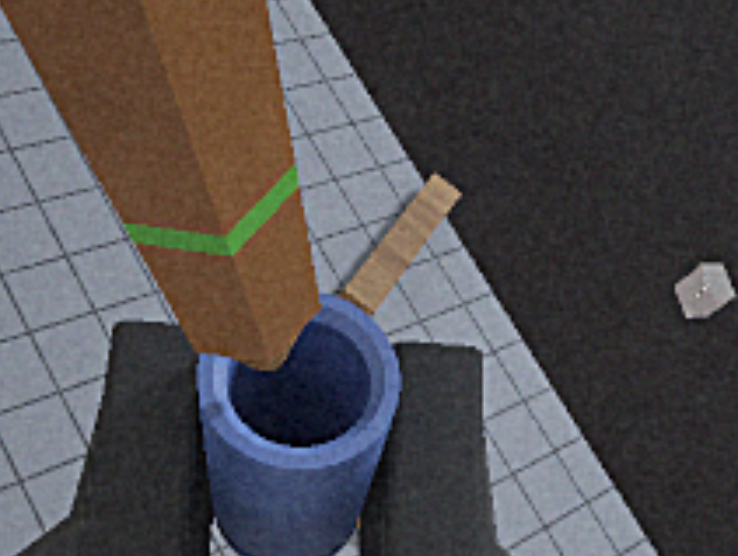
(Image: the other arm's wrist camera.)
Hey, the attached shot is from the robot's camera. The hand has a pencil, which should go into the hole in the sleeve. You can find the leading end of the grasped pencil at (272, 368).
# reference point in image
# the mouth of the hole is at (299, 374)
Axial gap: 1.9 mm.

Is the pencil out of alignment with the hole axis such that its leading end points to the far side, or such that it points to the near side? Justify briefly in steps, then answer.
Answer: Leading end at (272, 368)
30 mm back along its center line: (194, 149)
If it were straight, that would be at (284, 83)
The difference has a component of 65.7 px to the near side
At about 15.52 px/mm, that's 65.7 / 15.52 = 4.2 mm
Its back end leans asin(4.2 / 30) = 8° that way, so its leading end points to the far side
Final answer: far side
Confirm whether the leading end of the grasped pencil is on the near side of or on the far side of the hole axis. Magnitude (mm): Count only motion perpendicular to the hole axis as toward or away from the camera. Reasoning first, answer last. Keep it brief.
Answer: Leading end at (272, 368), hole at (299, 374)
Gap along the axis ≈ 1.9 mm
Pushed straight in, it lands at (272, 379)
Its miss has a component of 6.1 px to the near side
Scale that way ≈ 10.76 px/mm
Offset = 6.1 / 10.76 = 0.6 mm
Final answer: near side, 0.6 mm
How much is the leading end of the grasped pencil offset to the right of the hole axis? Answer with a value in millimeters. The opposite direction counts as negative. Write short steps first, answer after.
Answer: Leading end at (272, 368), hole at (299, 374)
Gap along the axis ≈ 1.9 mm
Pushed straight in, it lands at (272, 379)
Its miss has a component of 27.3 px left
Scale that way ≈ 12.18 px/mm
Offset = 27.3 / 12.18 = 2.2 mm
Final answer: -2.2
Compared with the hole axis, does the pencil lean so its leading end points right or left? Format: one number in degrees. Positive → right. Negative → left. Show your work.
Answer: Leading end at (272, 368)
30 mm back along its center line: (194, 149)
If it were straight, that would be at (284, 83)
The difference has a component of 83.5 px left
At about 20.5 px/mm, that's 83.5 / 20.5 = 4.1 mm
Its back end leans asin(4.1 / 30) = 8° that way, so its leading end points right
Final answer: 8
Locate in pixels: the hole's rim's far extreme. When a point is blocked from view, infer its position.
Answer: (303, 312)
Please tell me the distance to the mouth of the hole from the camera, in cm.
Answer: 7.4 cm
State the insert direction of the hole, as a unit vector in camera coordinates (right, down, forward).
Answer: [-0.08, 0.43, 0.90]
